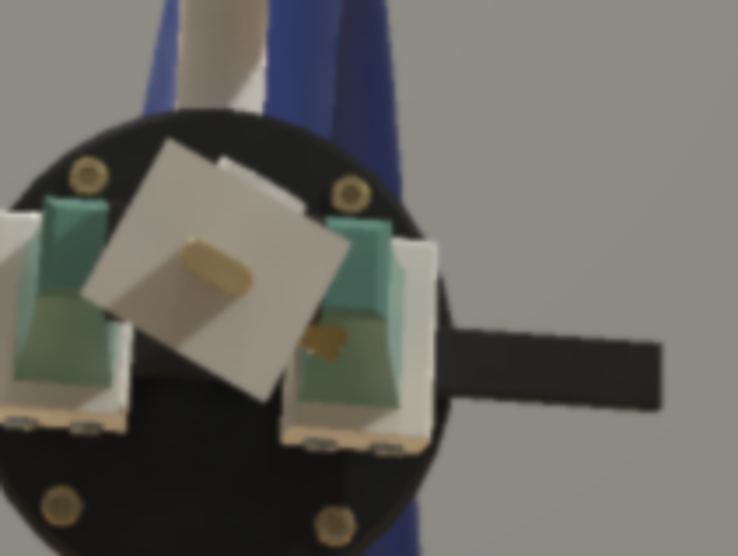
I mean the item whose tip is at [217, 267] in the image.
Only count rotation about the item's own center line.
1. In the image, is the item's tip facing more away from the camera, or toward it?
toward
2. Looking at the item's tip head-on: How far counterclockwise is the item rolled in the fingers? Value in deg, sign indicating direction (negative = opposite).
-26
